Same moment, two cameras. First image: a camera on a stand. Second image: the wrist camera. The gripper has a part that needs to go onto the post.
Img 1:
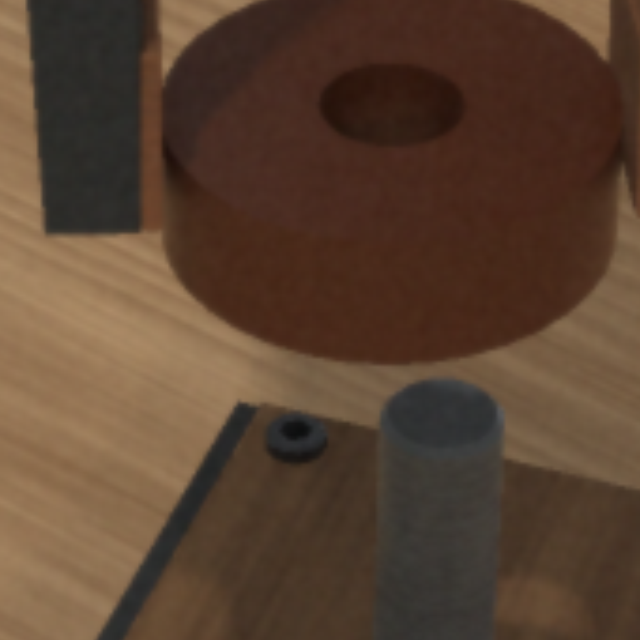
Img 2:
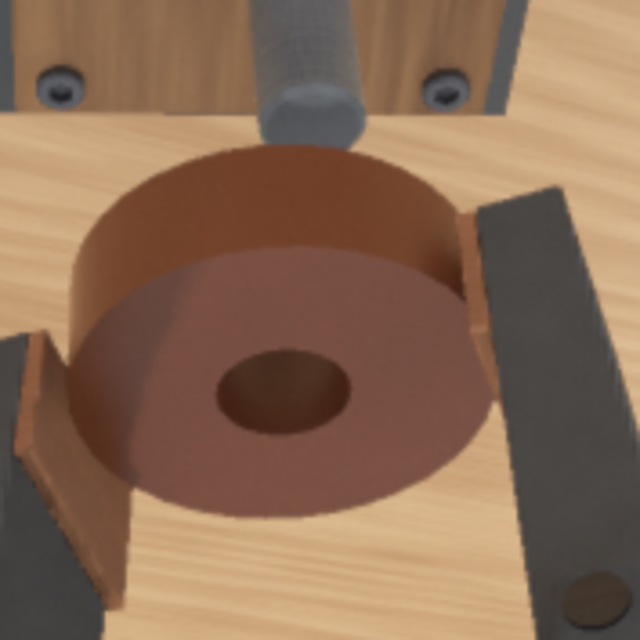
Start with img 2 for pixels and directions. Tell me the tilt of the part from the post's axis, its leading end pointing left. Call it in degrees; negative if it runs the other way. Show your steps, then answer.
Leading end at (276, 289)
10 mm back along its center line: (282, 374)
If it were straight, that would be at (283, 374)
The difference has a component of 1.3 px left
At about 11.36 px/mm, that's 1.3 / 11.36 = 0.1 mm
Its back end leans asin(0.1 / 10) = 1° that way, so its leading end points right
Answer: -1
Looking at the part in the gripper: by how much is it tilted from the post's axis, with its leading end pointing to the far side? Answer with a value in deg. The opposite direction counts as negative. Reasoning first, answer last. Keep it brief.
Leading end at (276, 289)
10 mm back along its center line: (282, 374)
If it were straight, that would be at (283, 374)
The difference has a component of 0.9 px to the near side
At about 7.11 px/mm, that's 0.9 / 7.11 = 0.1 mm
Its back end leans asin(0.1 / 10) = 1° that way, so its leading end points to the far side
Answer: +1
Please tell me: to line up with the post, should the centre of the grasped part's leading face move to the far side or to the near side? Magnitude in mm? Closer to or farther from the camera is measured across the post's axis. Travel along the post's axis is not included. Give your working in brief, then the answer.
Img 2: leading end at (276, 289), post at (313, 128)
Img 1: leading end at (389, 225), post at (442, 412)
Let g be the gap along the axis, d the offset away from img 2's camera, and s the offset to the right in img 2
s ≈ -4.9 mm
In img 2 it looks 14.2 mm out along the axis: 0.7 g + 0.71 d + 0.01 s = 14.2
In img 1 it looks 15.2 mm out along the axis: 0.77 g - 0.63 d - 0.1 s = 15.2
Solving: g = 19.7 mm, d = 0.7 mm
Answer: 0.7 mm to the near side
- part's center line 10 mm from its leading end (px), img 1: (391, 126)
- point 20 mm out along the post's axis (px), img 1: (450, 224)
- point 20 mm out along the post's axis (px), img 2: (330, 282)
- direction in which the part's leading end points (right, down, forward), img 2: [-0.05, -0.72, 0.69]
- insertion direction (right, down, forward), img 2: [-0.06, -0.73, 0.68]
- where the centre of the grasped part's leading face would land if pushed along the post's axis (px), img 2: (263, 138)
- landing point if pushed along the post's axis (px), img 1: (384, 410)
